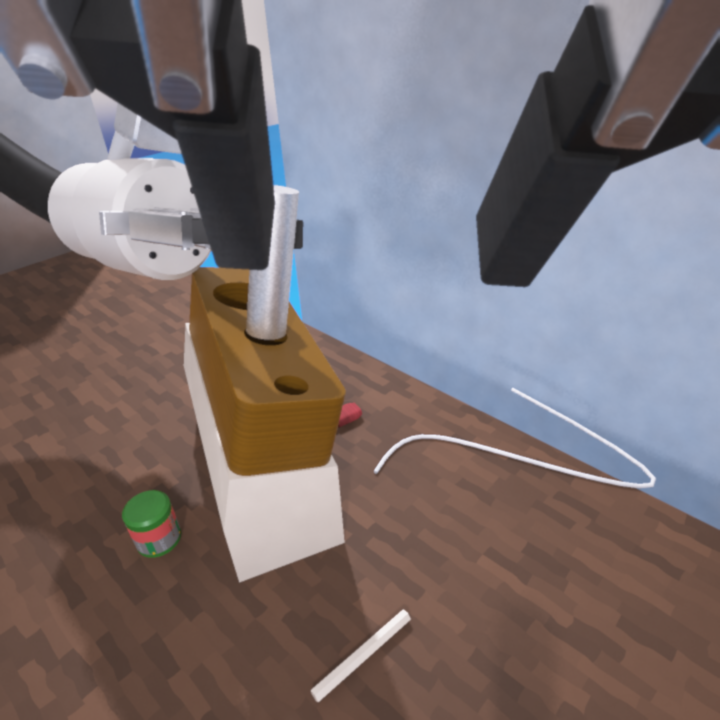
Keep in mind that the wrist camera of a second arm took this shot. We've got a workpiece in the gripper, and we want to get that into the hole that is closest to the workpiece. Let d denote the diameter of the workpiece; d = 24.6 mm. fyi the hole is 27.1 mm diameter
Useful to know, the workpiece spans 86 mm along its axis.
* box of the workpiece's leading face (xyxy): [246, 323, 285, 339]
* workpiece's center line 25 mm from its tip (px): (268, 293)
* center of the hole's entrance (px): (265, 334)

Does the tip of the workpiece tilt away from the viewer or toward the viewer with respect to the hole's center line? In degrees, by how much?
4 degrees toward
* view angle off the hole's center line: 62 degrees
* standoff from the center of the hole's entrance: 2 mm
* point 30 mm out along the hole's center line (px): (271, 290)

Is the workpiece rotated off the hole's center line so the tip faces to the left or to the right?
right

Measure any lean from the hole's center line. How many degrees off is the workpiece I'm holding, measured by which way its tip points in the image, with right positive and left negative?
3°
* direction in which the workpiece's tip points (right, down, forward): [-0.14, 0.89, 0.44]
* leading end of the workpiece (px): (266, 331)
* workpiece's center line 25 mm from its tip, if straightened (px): (271, 294)
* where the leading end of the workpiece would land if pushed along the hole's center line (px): (265, 334)
